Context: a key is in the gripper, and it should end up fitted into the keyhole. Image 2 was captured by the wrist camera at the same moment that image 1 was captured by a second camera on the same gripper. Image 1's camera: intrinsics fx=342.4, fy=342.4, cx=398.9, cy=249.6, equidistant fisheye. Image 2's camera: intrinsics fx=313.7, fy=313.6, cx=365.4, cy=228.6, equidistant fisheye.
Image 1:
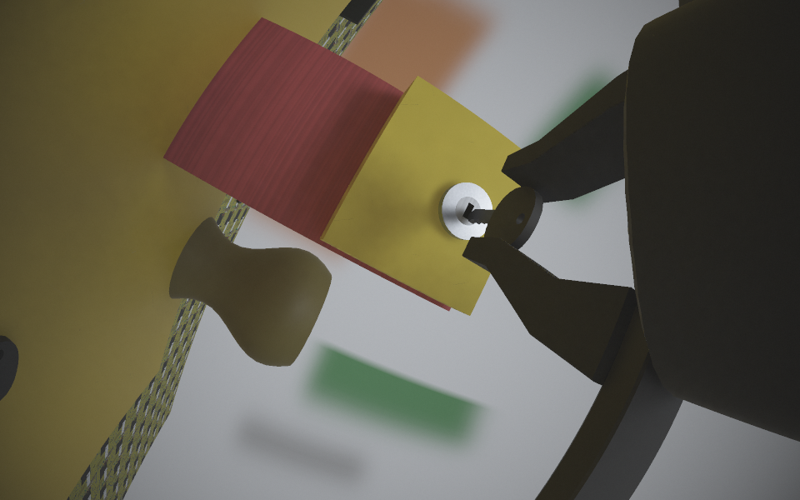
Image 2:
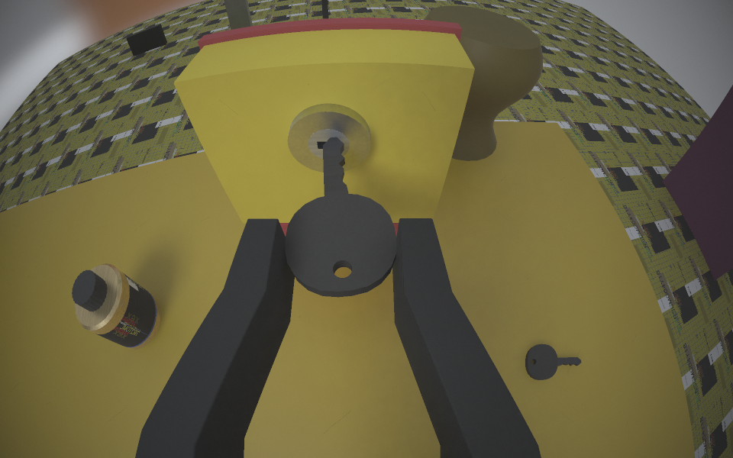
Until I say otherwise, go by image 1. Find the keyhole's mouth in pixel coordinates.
(468, 211)

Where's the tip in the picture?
(470, 216)

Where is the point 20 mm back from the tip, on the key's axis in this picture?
(493, 218)

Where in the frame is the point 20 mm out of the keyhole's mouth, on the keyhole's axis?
(493, 207)

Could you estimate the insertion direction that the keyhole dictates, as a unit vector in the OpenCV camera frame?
[-0.28, -0.04, 0.96]

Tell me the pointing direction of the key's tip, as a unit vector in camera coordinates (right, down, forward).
[-0.22, -0.12, 0.97]

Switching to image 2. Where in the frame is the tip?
(333, 140)

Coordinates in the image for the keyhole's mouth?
(328, 145)

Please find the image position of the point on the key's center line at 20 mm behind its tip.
(337, 195)

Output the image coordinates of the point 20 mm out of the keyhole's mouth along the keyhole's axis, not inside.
(322, 198)

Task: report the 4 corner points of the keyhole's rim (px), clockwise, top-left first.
(316, 141), (339, 141), (340, 148), (318, 148)

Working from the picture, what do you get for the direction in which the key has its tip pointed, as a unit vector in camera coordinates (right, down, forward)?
[-0.11, -0.85, 0.52]

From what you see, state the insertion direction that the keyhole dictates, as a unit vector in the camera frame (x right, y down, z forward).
[0.00, -0.84, 0.54]

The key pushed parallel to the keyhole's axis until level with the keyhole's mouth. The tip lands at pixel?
(333, 139)

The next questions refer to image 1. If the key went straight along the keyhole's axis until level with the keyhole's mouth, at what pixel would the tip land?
(470, 216)

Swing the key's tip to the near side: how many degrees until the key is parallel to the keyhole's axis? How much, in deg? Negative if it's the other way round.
4

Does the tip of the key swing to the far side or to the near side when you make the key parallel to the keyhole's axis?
Near side

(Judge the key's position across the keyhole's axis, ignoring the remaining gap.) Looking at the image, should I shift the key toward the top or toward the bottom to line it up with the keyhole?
Shift it toward the top of the image.

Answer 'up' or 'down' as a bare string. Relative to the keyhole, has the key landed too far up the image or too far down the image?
down

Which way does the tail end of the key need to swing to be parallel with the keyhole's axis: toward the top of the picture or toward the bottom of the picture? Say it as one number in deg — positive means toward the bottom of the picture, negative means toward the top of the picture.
-4

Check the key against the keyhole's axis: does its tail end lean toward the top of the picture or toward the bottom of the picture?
Down

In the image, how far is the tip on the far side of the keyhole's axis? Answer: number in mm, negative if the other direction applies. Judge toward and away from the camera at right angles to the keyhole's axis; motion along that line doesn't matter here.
0.6

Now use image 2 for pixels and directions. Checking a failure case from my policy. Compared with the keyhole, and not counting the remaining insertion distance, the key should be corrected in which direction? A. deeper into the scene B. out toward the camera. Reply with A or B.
A

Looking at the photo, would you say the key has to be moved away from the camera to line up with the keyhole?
Yes
